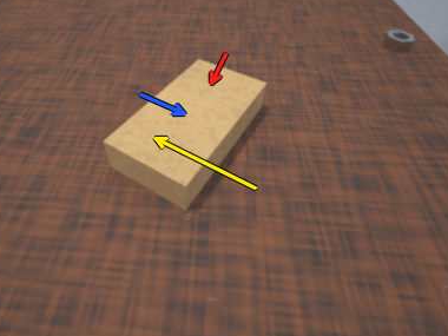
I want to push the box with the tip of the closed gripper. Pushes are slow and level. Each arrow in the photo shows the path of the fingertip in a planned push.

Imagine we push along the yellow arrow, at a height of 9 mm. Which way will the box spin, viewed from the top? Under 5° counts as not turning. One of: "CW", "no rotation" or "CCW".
CW
